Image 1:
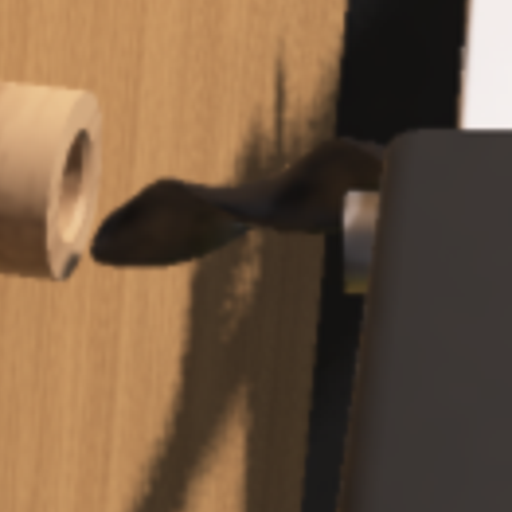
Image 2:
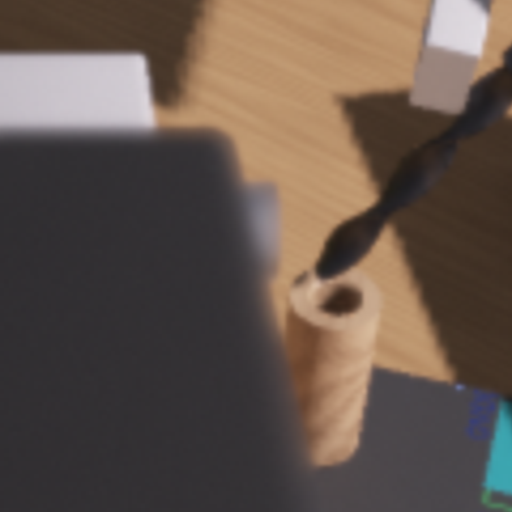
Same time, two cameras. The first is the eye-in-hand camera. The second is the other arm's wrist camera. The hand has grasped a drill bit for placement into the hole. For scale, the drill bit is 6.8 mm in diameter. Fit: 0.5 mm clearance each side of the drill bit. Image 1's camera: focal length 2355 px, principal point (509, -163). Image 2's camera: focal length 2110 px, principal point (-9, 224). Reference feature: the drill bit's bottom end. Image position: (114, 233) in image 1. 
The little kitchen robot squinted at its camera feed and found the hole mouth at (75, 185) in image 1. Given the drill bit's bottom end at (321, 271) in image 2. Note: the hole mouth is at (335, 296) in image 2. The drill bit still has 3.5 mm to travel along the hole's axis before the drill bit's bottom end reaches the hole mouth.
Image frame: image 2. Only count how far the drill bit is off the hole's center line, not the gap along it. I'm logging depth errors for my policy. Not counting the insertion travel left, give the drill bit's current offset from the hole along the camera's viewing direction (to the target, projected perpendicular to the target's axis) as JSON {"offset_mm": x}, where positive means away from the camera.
{"offset_mm": 1.8}

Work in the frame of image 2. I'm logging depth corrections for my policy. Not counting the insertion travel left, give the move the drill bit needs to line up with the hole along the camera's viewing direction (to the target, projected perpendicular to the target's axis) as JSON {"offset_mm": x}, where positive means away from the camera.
{"offset_mm": -1.8}

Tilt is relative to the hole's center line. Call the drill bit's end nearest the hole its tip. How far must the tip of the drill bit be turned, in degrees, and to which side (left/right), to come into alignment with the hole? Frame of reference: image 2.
32 degrees, right

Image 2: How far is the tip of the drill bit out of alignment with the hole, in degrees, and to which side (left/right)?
32 degrees, left

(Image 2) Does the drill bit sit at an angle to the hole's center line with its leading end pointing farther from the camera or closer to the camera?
closer

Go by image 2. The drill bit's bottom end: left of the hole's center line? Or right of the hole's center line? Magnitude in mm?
left, 2.8 mm

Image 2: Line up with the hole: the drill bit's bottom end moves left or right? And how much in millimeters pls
right, 2.8 mm

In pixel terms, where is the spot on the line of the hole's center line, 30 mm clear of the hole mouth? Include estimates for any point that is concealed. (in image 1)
(453, 231)

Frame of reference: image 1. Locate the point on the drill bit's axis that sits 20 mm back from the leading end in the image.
(309, 190)

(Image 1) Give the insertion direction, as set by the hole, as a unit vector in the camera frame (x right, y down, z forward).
[-0.99, -0.10, 0.09]

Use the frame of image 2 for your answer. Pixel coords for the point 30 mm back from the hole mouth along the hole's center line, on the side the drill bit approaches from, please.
(356, 160)

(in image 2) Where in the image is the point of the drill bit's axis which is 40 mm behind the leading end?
(487, 100)

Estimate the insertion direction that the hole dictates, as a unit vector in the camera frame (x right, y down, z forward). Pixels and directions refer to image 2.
[0.01, 0.72, 0.69]

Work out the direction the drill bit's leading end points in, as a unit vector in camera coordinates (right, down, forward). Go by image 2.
[-0.55, 0.67, 0.50]

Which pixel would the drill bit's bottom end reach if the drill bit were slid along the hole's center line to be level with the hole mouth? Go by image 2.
(319, 286)

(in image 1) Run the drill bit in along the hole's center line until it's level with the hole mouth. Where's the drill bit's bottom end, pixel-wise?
(71, 228)

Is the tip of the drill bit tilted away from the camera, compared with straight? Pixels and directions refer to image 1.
Yes

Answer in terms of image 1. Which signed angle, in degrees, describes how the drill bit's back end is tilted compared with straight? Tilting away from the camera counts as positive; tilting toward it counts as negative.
-32°
